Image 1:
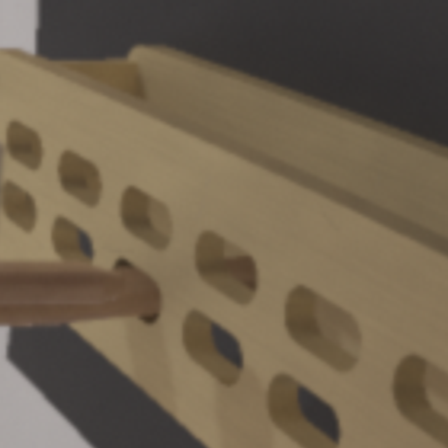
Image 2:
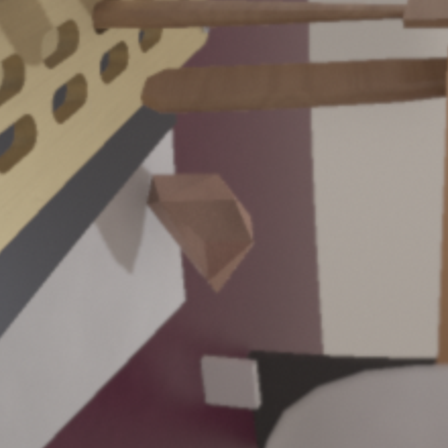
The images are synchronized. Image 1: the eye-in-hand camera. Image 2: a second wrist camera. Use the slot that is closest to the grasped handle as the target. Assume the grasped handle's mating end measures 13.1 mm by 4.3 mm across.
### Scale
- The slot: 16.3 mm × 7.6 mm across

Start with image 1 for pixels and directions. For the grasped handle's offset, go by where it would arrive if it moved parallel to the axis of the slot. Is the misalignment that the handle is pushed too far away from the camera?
Yes
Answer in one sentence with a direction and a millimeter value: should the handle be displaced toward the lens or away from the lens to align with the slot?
It should be displaced 2.5 mm toward the lens.
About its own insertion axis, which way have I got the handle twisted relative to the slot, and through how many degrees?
Counterclockwise, through 12 degrees.
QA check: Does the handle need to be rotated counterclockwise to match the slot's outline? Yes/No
No
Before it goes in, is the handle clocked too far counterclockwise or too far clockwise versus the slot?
counterclockwise
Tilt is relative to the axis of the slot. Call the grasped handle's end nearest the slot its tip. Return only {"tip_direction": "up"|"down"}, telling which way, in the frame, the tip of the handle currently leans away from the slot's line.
{"tip_direction": "down"}
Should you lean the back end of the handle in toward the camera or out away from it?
toward
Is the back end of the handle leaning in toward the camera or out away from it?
away
